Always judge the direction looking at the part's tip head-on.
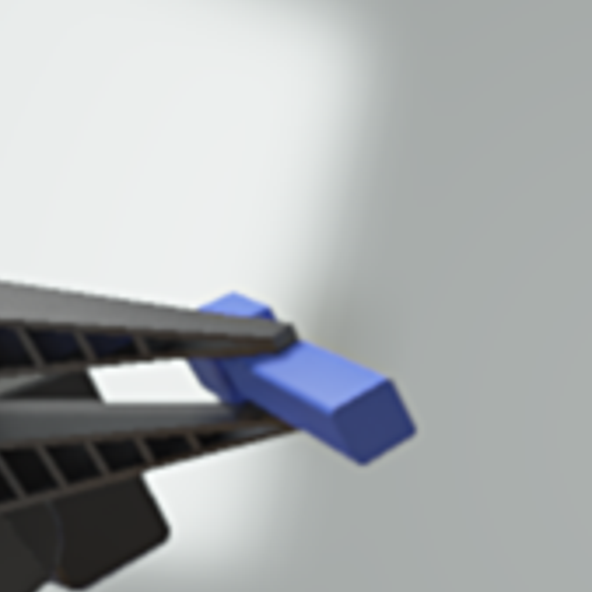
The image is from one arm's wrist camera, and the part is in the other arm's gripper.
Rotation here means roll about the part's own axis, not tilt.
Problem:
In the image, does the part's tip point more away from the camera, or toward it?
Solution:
toward

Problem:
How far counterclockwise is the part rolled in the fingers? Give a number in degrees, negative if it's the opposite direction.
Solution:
4
